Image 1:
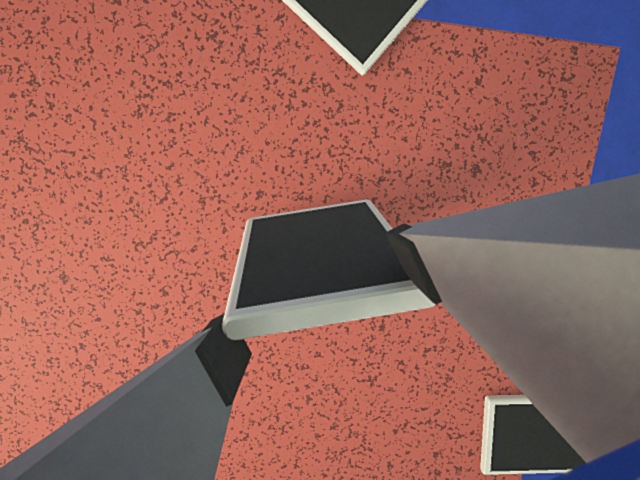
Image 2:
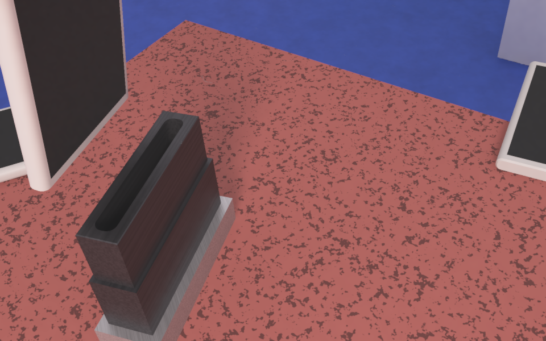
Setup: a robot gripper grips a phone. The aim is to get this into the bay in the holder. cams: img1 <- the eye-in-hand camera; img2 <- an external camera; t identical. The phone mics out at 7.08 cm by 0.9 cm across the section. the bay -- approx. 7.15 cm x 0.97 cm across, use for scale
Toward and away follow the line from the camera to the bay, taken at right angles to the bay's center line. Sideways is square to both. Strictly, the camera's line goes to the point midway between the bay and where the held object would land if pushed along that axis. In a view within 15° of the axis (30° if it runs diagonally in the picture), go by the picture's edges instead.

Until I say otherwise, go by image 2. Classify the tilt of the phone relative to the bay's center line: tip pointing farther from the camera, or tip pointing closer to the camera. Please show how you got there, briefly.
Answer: If it were straight, the phone would be seen about 53° from end-on
It's seen about 48° from end-on
Its back end leans 53 - 48 = 5° closer to the camera, so its tip points farther from the camera
Final answer: farther

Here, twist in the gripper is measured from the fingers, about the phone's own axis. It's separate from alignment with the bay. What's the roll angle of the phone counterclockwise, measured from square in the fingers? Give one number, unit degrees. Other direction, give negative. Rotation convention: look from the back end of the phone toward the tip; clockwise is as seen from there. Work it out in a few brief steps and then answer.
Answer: Across its tip, its midline runs from (76, 135) to (90, 140)
Square in the fingers, that would run from (75, 137) to (91, 138)
So it's rolled about 18° clockwise
Final answer: -18

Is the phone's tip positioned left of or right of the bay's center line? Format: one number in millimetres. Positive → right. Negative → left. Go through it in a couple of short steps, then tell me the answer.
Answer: Tip at (83, 138), bay at (142, 169)
Gap along the axis ≈ 8.8 mm
Pushed straight in, it lands at (89, 152)
Its miss has a component of 45.2 px left
Scale that way ≈ 2.32 px/mm
Offset = 45.2 / 2.32 = 19.5 mm
Final answer: -19.5

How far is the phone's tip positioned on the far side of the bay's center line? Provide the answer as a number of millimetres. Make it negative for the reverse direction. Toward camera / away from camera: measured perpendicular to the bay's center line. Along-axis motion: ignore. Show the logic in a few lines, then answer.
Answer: Image 2: tip at (83, 138), bay at (142, 169)
Image 1: tip at (309, 215), bay at (311, 263)
Let g be the gap along the axis, d the offset away from image 2's camera, and s the offset to the right in image 2
s ≈ -19.5 mm
In image 2 it looks 20.7 mm out along the axis: 0.75 g + 0.66 d + 0.03 s = 20.7
In image 1 it looks -26.7 mm out along the axis: 0.23 g - 0.73 d + 0.64 s = -26.7
Solving: g = 8.8 mm, d = 22.3 mm
Final answer: 22.3
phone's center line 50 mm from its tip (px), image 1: (317, 248)
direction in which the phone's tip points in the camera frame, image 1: [-0.09, -0.34, 0.94]
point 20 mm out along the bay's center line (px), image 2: (132, 134)
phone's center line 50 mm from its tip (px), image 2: (69, 42)
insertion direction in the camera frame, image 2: [0.07, 0.72, 0.69]
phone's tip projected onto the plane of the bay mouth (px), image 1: (309, 214)

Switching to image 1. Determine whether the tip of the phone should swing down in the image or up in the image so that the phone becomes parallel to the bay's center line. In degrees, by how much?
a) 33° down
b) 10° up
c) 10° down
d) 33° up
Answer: c

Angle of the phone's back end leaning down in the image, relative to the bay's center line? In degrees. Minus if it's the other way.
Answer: 10
